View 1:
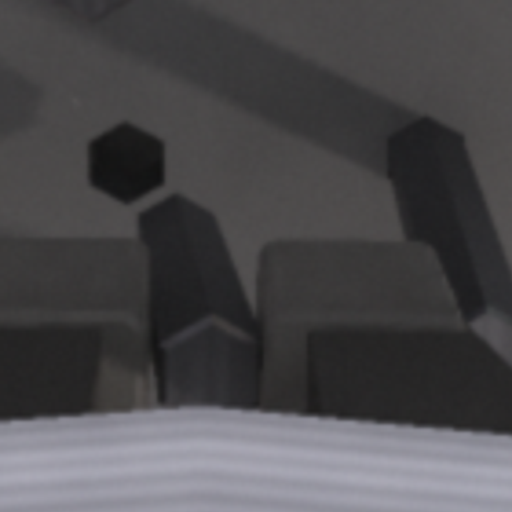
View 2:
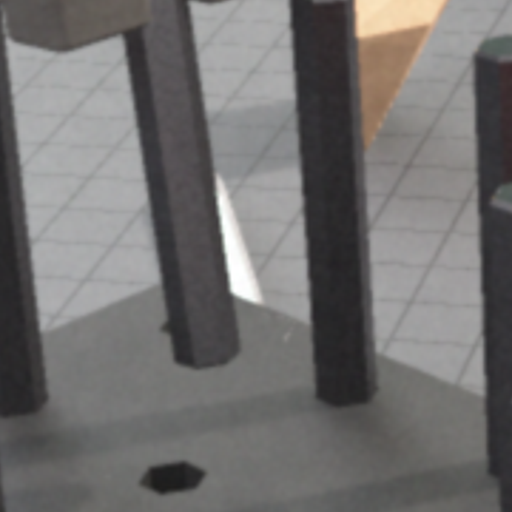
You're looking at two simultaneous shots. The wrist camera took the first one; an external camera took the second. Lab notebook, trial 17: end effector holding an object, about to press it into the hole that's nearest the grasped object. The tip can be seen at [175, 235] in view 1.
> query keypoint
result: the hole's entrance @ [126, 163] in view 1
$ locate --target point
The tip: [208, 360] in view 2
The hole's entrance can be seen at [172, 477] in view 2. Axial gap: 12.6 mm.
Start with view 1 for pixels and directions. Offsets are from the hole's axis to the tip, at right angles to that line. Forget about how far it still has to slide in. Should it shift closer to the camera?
Yes
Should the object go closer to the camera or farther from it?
Closer
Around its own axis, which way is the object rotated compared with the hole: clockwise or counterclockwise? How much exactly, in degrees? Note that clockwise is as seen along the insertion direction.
2 degrees clockwise
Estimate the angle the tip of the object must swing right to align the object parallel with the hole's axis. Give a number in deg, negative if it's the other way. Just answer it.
2
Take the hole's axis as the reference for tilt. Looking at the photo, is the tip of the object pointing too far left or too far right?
It's pointing too far left.
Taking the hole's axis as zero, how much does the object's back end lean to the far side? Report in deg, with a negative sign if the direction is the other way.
-10
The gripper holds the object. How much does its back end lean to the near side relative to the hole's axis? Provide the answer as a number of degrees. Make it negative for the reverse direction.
10
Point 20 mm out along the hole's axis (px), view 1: [117, 238]
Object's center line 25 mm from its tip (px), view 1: [189, 288]
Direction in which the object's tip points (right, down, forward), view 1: [-0.06, -0.06, 1.00]
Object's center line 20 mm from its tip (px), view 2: [178, 168]
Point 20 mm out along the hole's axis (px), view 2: [155, 302]
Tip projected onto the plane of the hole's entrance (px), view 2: [218, 469]
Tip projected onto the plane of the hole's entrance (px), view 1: [178, 188]
